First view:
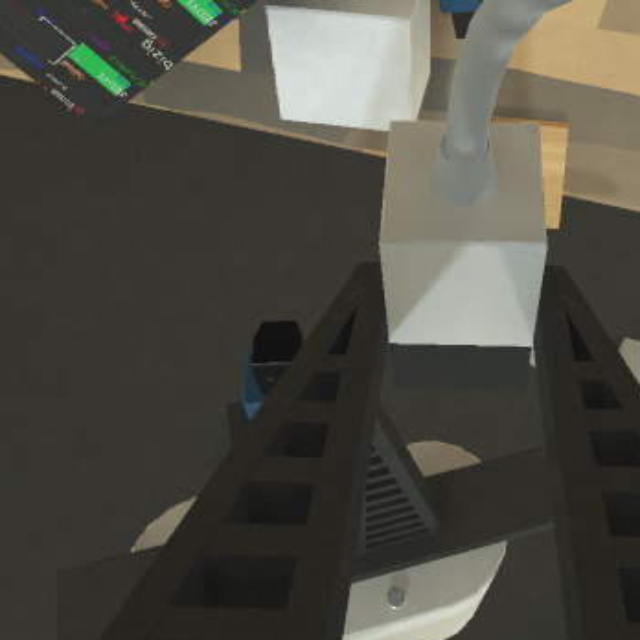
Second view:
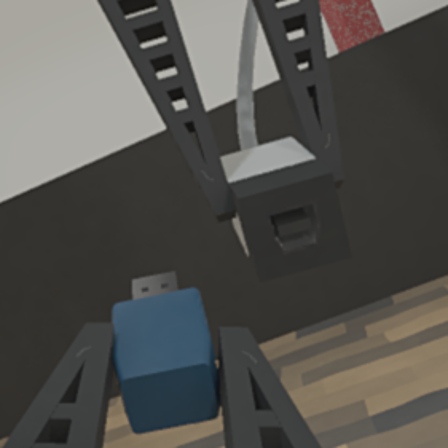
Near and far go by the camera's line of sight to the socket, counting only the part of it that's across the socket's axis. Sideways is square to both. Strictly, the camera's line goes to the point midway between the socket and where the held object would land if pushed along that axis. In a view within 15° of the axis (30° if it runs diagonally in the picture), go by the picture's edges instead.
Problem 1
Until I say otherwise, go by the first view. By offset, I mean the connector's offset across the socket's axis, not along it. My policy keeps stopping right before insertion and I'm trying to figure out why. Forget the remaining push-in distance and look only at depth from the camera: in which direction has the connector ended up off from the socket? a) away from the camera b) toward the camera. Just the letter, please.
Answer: a
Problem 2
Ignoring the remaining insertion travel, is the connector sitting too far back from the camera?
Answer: Yes.
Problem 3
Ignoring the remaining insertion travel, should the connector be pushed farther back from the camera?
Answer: No.
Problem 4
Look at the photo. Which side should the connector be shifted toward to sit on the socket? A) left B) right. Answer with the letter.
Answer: B
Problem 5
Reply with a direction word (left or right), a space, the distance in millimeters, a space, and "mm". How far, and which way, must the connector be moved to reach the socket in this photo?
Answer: right 27.5 mm
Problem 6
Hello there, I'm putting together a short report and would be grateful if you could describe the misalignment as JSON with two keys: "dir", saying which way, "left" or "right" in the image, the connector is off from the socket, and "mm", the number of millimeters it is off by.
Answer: {"dir": "left", "mm": 27.5}
